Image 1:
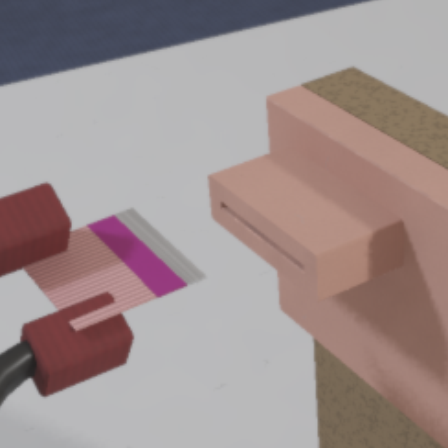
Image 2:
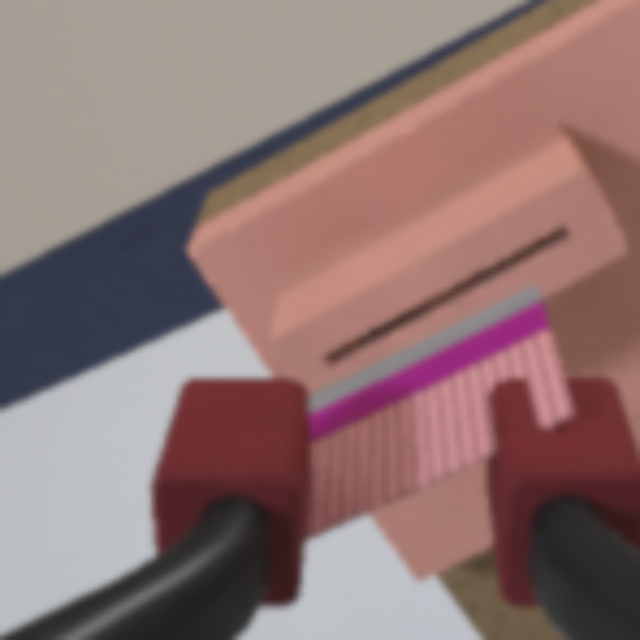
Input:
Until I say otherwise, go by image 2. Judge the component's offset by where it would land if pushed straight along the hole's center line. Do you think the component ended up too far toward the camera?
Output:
Yes
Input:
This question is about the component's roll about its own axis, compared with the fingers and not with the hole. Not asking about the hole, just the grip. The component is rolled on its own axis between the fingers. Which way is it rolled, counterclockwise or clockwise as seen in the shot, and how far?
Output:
Counterclockwise, 28.6°
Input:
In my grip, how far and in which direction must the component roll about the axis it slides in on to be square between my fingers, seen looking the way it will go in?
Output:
28.6° clockwise
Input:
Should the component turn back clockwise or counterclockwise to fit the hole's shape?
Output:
counterclockwise
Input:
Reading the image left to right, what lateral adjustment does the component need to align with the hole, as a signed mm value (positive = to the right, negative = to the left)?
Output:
+5 mm
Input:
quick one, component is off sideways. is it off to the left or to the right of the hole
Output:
to the left
